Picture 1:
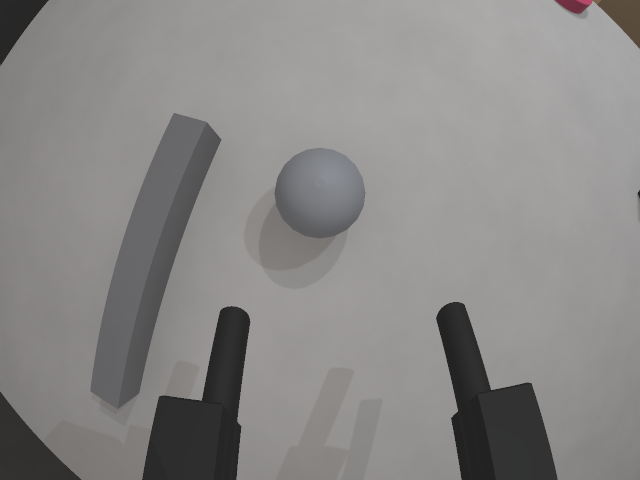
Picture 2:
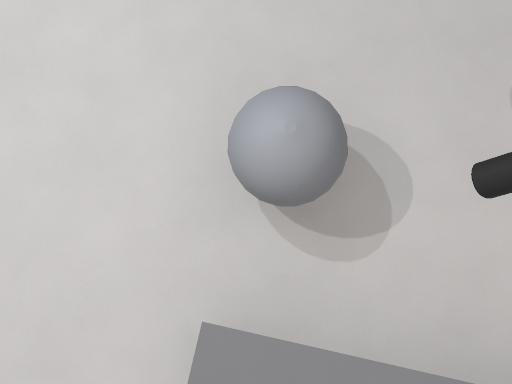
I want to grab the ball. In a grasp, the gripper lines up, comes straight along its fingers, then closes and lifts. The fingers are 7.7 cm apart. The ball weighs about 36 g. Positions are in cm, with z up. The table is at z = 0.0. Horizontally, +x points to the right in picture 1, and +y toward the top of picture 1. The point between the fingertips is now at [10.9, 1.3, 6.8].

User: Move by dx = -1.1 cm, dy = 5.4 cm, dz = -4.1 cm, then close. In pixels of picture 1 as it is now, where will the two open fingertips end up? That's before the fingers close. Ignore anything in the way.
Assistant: [246, 199] and [390, 198]

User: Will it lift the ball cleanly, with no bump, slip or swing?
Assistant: Yes

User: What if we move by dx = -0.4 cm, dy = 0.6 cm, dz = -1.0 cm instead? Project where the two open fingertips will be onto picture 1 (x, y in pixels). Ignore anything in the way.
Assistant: [244, 298] and [420, 296]

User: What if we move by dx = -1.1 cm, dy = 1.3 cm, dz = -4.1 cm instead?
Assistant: [246, 278] and [391, 277]

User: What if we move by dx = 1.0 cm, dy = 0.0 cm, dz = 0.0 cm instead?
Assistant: [273, 316] and [457, 311]

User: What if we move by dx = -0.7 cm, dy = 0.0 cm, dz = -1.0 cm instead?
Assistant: [238, 311] and [413, 309]

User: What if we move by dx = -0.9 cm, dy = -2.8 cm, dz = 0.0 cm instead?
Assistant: [231, 378] and [413, 376]

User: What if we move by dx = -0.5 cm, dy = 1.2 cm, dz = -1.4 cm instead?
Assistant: [244, 283] and [415, 281]
